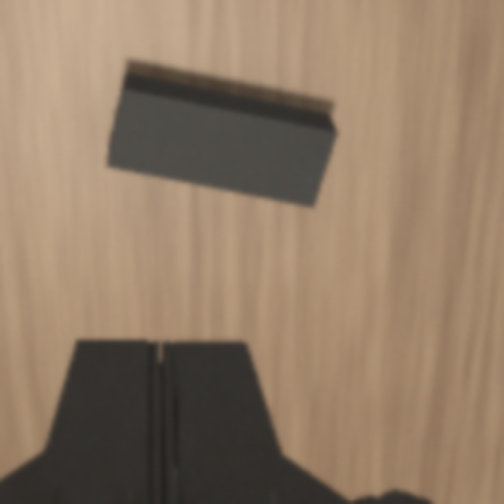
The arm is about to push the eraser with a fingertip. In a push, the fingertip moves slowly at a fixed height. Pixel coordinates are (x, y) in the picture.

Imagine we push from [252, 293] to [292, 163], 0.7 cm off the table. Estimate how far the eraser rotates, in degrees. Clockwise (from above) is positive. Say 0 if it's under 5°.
-27

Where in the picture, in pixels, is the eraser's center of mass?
[219, 140]

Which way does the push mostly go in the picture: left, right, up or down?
up
